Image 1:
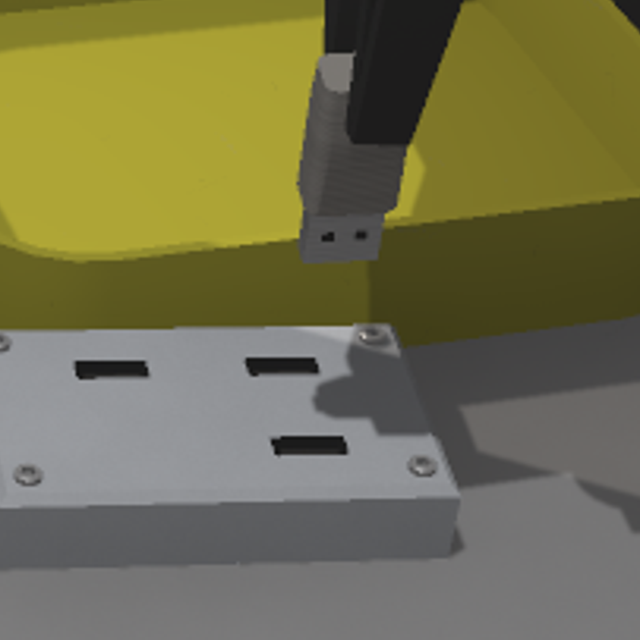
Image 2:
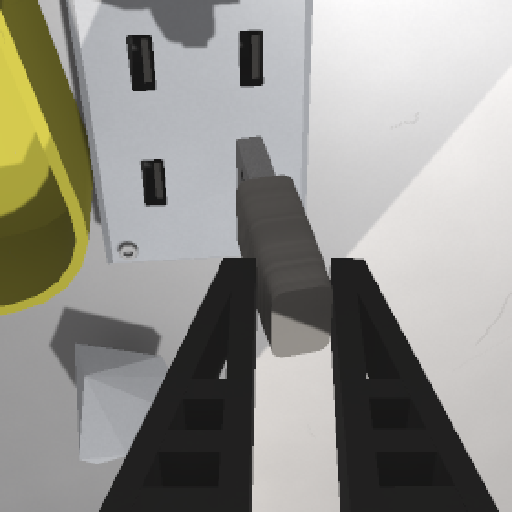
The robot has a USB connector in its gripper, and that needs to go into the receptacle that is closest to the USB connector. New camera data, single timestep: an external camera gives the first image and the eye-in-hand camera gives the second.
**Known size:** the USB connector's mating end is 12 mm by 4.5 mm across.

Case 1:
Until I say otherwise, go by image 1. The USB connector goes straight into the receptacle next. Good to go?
Not yet. Swing the USB connector's rear end 8 degrees away from the camera, pivoting on its tip. Move the USB connector 1.0 mm right and 2.9 mm toward the camera. Then push it straight in.

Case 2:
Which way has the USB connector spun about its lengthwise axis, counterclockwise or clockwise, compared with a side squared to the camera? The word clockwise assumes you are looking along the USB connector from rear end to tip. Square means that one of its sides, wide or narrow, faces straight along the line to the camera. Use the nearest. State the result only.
counterclockwise

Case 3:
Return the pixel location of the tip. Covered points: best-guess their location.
(337, 253)

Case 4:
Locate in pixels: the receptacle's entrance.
(309, 445)

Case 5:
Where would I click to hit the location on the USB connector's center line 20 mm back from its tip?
(353, 157)

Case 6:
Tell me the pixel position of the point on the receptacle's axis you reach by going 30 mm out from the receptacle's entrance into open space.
(336, 297)

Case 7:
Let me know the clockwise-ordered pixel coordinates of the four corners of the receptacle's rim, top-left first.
(269, 437), (343, 435), (349, 454), (275, 455)

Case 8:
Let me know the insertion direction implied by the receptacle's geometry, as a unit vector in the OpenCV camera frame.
[-0.05, 0.78, 0.62]

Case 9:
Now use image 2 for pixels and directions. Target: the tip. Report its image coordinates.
(248, 165)

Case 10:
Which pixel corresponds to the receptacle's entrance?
(251, 59)

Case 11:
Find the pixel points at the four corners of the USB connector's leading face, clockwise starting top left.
(235, 138), (261, 134), (261, 190), (236, 193)

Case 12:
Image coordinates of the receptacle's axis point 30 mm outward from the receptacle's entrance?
(263, 143)

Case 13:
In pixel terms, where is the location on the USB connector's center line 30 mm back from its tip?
(290, 287)

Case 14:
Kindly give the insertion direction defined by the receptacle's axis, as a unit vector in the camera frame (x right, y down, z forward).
[-0.11, -0.66, 0.74]

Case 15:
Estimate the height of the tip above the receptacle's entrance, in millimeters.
36.3 mm

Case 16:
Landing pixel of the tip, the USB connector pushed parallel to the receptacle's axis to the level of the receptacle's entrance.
(235, 59)

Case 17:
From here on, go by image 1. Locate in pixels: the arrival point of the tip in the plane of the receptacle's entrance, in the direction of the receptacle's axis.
(305, 434)

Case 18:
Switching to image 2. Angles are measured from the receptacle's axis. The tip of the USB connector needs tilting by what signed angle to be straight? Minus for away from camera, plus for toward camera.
-4°

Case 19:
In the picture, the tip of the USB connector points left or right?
left

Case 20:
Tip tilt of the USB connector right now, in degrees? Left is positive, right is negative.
+7°
